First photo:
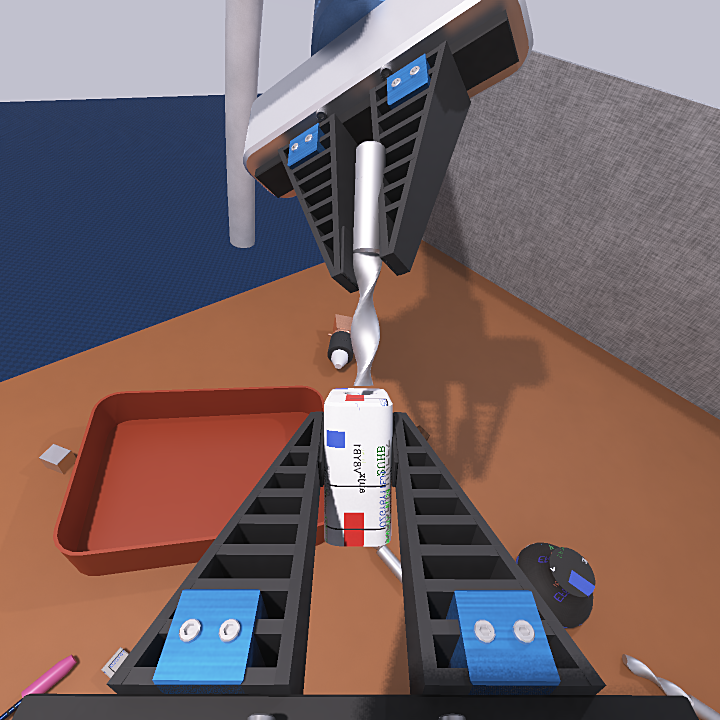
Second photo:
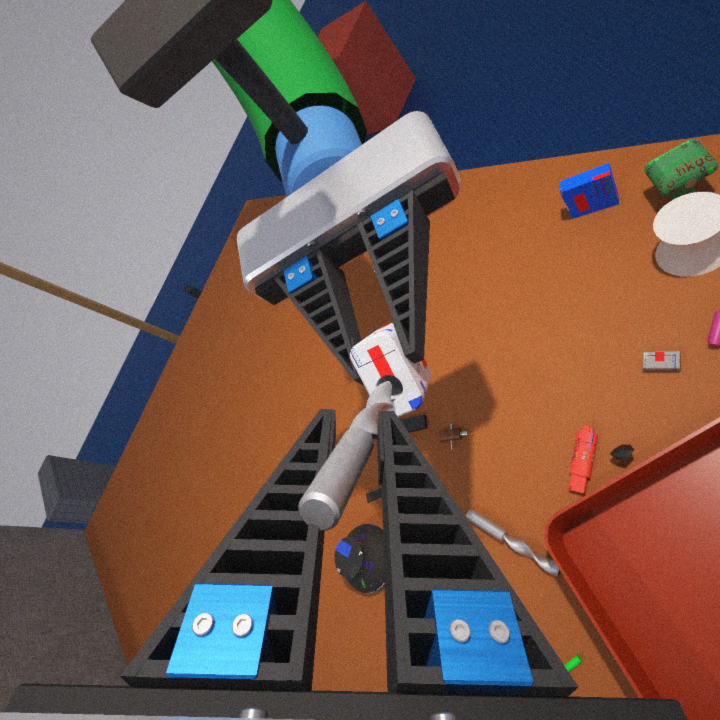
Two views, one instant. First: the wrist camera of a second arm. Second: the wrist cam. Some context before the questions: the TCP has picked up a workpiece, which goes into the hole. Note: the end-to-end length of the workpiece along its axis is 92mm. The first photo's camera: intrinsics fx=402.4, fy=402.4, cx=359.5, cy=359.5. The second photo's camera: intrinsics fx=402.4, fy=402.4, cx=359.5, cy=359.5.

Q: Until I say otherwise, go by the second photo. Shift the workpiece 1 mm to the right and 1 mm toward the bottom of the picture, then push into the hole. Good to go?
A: Not yet. That move goes the wrong way. Swing the workpiece's rear end 3° toward the top of the picture, pivoting on its leading end. Shift the workpiece 1 mm to the right and 1 mm toward the top of the picture. Then slide it straight in.
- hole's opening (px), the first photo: (360, 392)
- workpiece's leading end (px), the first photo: (363, 385)
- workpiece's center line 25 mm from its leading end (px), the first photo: (365, 320)
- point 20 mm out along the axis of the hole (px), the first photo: (360, 340)
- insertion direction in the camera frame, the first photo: [-0.01, 1.00, 0.05]
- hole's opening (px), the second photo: (389, 388)
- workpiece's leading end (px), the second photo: (386, 392)
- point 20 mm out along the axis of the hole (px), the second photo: (380, 402)
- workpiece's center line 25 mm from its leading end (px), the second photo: (374, 413)
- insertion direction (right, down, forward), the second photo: [0.25, -0.22, 0.94]
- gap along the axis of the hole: 3 mm
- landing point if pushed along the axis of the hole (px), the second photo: (387, 390)
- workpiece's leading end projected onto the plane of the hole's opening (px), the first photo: (363, 392)
